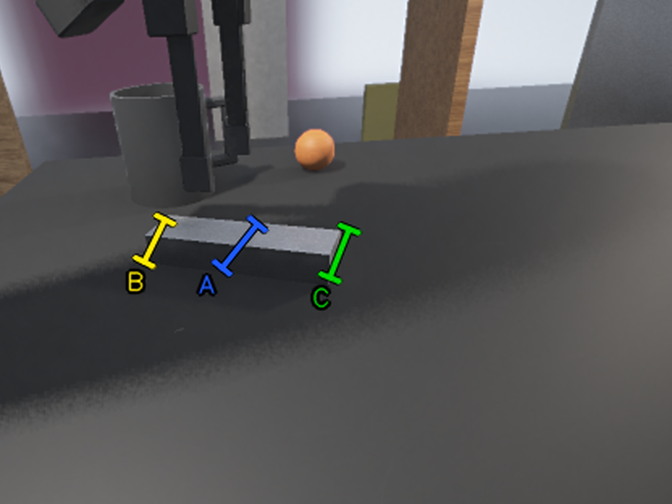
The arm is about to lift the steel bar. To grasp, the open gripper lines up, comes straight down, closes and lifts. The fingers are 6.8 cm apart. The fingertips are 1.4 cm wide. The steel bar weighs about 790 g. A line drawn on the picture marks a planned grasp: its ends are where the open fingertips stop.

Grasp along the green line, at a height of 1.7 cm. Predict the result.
It swings in the fingers, since they grip too far from its center of mass.
